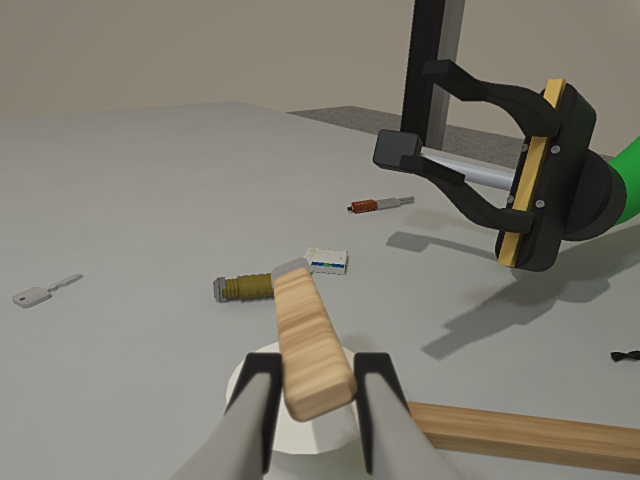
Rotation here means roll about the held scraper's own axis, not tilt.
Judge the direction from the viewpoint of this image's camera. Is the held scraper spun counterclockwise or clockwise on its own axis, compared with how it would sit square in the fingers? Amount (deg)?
counterclockwise, 21 degrees
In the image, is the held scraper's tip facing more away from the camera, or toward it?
away
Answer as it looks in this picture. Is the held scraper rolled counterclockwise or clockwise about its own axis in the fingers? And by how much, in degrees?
counterclockwise, 21 degrees
